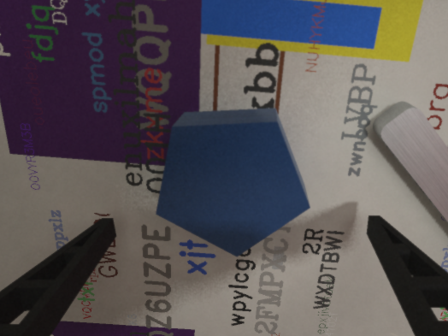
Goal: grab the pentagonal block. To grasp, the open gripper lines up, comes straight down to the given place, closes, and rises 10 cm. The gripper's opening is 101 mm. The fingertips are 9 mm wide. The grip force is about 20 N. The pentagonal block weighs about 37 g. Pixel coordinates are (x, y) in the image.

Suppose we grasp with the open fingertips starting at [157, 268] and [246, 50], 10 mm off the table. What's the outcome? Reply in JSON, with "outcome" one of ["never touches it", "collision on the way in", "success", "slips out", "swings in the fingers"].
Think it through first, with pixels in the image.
Way in: clear.
The fingers overlap it by 8 mm from their tips.
Width at the pads: 45 mm
Once gripped, the pads press on it about 20° from head-on.
Weight: about 37 g
Center of mass: [232, 177], 14 mm horizontally from the middle of where it's gripped
The pads can hold that.
Answer: {"outcome": "success"}
